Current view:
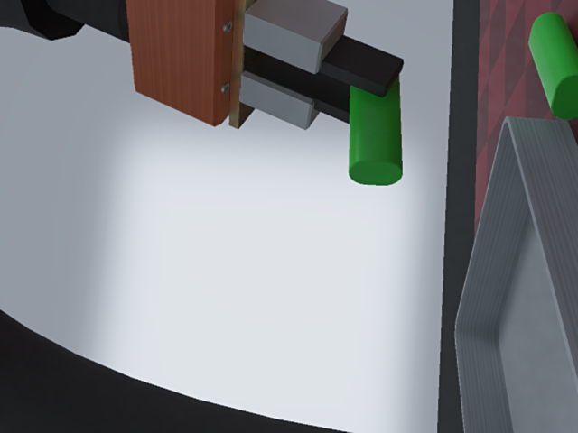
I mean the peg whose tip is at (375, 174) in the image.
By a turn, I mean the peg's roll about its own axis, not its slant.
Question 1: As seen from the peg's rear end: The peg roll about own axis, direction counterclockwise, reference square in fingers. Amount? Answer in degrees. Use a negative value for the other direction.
-6

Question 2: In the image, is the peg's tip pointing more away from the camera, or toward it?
toward

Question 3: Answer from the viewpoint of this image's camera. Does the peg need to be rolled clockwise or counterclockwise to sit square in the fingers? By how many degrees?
6° clockwise
